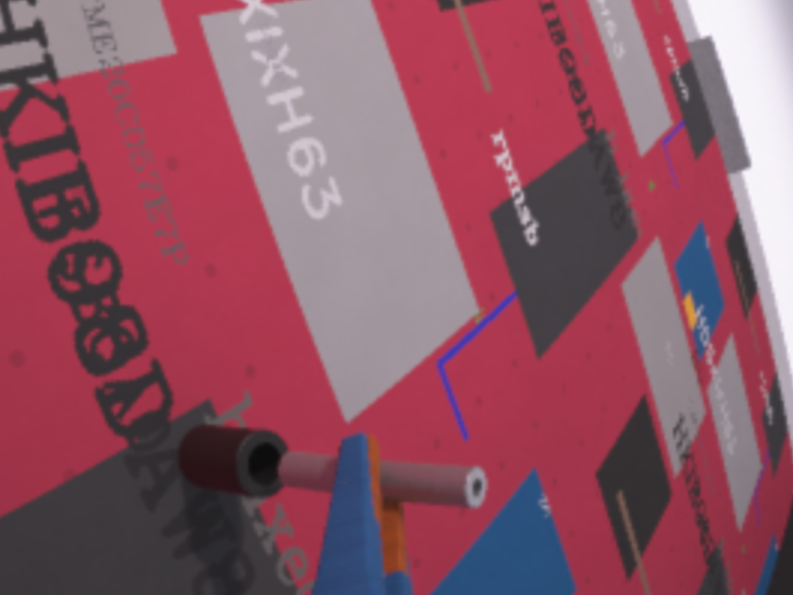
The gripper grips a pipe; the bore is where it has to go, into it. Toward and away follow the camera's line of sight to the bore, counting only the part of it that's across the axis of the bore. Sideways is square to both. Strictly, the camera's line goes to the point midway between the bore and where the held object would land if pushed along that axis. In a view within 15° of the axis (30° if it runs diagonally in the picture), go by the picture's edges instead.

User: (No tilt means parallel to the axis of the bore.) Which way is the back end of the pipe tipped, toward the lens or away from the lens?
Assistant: Away from the lens
